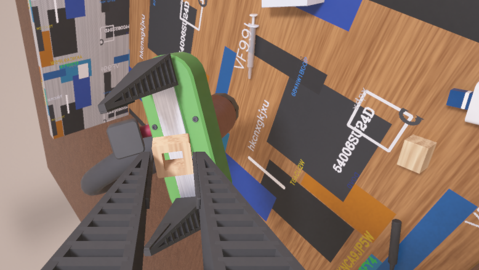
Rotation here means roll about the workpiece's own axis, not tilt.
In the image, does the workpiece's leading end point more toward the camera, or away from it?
Away
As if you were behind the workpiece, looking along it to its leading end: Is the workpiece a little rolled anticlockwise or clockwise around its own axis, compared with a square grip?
Anticlockwise
